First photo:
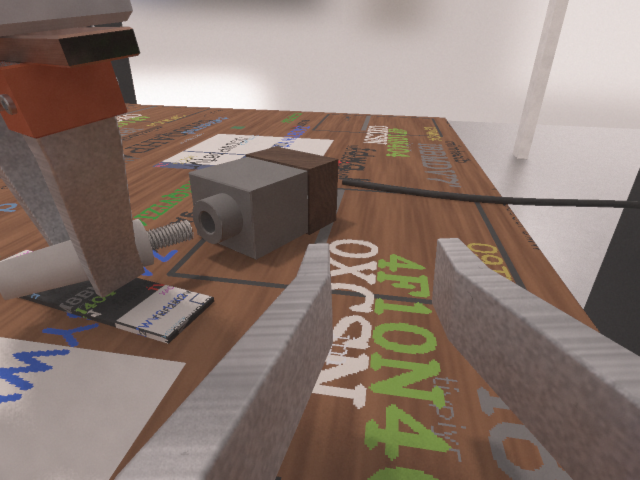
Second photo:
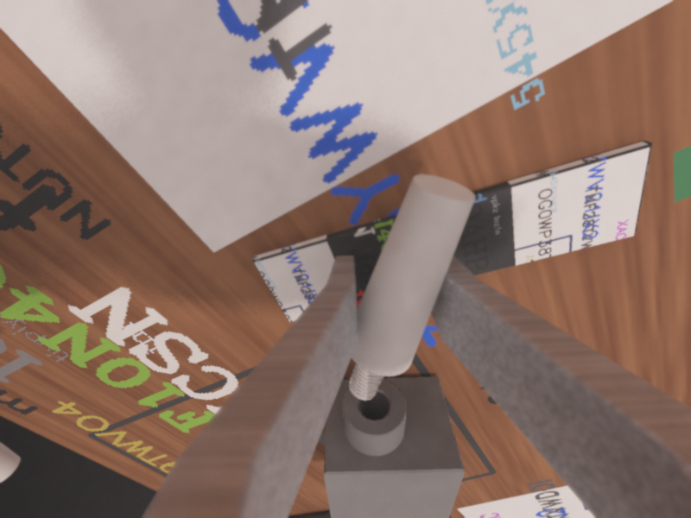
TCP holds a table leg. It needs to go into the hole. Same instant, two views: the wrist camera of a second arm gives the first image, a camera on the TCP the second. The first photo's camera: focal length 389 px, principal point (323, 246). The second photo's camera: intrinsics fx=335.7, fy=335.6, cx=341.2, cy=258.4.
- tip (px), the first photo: (189, 229)
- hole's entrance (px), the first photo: (206, 222)
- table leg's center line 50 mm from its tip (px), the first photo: (69, 263)
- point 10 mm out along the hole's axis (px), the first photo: (190, 229)
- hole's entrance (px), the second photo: (374, 403)
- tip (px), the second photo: (362, 387)
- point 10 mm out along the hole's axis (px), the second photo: (374, 387)
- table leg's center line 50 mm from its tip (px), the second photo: (410, 269)
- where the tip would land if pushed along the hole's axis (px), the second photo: (362, 409)
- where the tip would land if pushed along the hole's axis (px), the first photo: (211, 221)

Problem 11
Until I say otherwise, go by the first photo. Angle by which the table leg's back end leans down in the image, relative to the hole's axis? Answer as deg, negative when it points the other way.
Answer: -6

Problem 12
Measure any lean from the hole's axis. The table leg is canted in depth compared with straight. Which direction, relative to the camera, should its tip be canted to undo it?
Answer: Away from the camera

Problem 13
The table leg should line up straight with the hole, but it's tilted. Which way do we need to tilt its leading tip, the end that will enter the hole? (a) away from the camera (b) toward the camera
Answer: a

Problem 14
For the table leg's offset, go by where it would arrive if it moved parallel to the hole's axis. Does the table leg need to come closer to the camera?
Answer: No.

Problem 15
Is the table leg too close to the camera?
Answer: Yes.
